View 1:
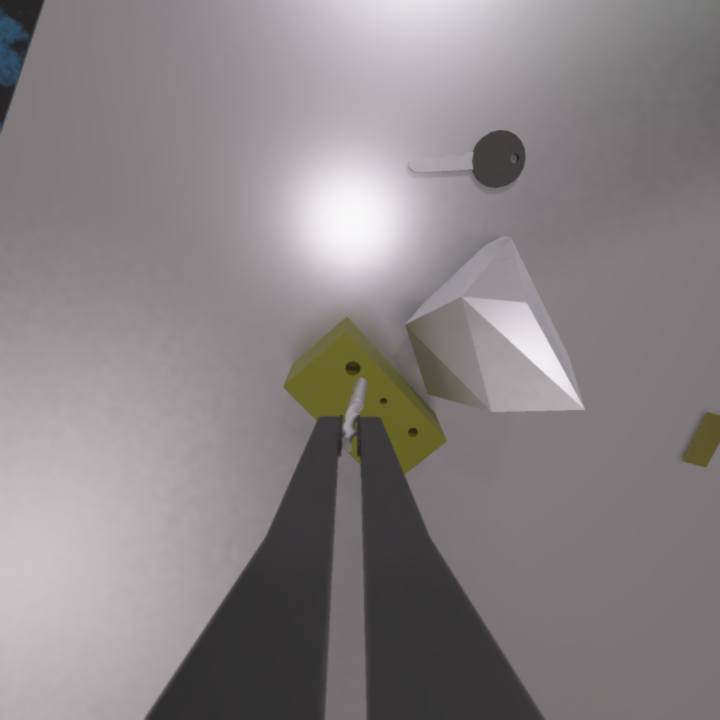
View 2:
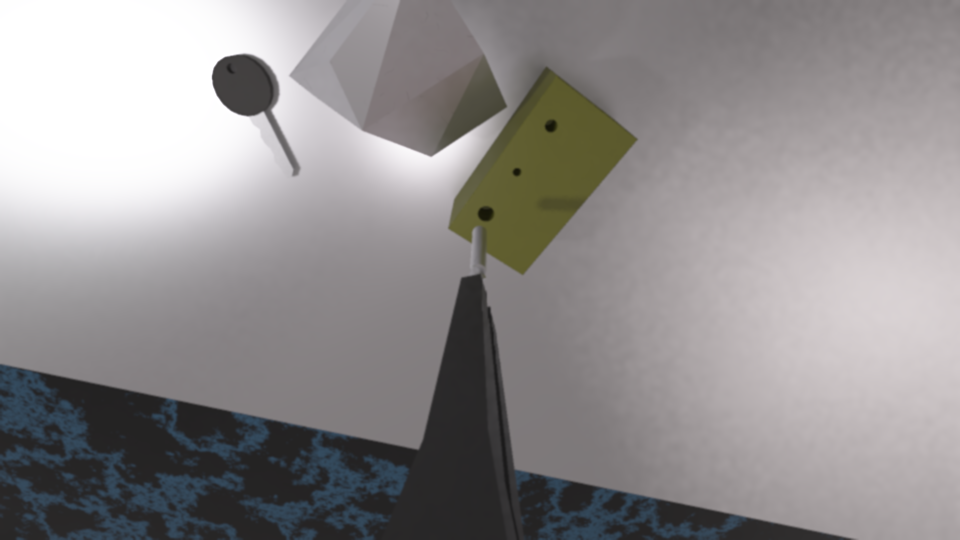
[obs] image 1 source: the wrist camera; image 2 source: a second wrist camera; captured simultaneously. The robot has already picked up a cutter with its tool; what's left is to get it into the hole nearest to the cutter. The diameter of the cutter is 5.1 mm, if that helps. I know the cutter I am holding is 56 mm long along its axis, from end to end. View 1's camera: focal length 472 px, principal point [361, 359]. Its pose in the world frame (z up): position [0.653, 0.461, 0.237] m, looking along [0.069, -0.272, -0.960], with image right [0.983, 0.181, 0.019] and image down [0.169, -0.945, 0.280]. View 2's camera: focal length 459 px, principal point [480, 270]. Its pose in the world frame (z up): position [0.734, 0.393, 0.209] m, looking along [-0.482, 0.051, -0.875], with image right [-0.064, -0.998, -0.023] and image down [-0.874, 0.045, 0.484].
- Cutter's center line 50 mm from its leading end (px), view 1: [348, 435]
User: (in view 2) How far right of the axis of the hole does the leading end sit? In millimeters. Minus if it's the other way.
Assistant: -2.0
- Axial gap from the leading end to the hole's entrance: 24.0 mm
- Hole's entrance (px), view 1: [352, 368]
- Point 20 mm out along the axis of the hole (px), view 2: [485, 234]
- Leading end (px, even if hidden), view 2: [479, 231]
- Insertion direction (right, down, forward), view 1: [-0.02, -0.28, 0.96]
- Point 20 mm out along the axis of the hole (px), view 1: [352, 383]
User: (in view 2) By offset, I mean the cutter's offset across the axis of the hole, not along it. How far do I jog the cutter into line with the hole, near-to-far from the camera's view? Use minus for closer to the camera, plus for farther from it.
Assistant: +2.9 mm
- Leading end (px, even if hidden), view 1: [361, 383]
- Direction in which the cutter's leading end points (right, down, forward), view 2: [0.02, -0.56, 0.83]
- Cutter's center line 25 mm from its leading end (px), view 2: [478, 271]
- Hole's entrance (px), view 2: [486, 213]
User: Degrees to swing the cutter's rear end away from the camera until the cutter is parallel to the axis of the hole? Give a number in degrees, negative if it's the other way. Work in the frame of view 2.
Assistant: -5
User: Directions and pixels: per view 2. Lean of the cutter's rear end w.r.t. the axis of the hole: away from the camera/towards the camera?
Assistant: Away
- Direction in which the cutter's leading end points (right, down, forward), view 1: [0.07, -0.26, 0.96]
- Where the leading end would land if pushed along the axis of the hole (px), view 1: [360, 366]
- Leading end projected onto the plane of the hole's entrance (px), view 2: [481, 207]
